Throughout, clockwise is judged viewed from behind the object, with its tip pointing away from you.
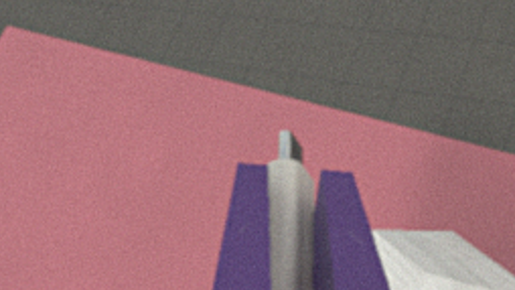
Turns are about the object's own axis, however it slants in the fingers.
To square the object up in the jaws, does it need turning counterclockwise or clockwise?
Clockwise
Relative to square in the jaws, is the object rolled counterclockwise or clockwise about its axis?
Counterclockwise
